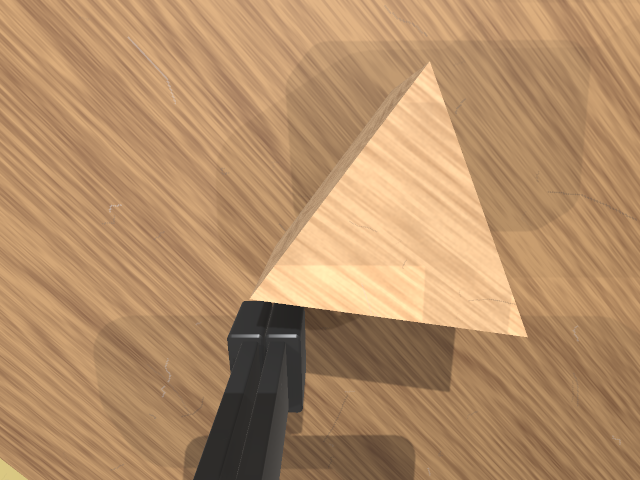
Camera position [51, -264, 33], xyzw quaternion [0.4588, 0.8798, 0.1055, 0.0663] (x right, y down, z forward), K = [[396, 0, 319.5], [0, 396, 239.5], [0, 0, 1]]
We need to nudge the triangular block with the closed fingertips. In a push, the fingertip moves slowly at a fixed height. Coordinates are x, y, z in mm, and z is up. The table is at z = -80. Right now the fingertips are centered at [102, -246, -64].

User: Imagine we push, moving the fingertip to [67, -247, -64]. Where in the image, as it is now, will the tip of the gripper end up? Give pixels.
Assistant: [347, 232]

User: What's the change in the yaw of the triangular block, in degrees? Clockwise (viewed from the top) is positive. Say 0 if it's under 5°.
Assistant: 24

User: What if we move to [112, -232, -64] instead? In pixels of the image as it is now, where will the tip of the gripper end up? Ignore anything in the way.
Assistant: [299, 389]

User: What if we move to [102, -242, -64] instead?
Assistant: [286, 344]

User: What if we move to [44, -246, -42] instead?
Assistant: [430, 162]
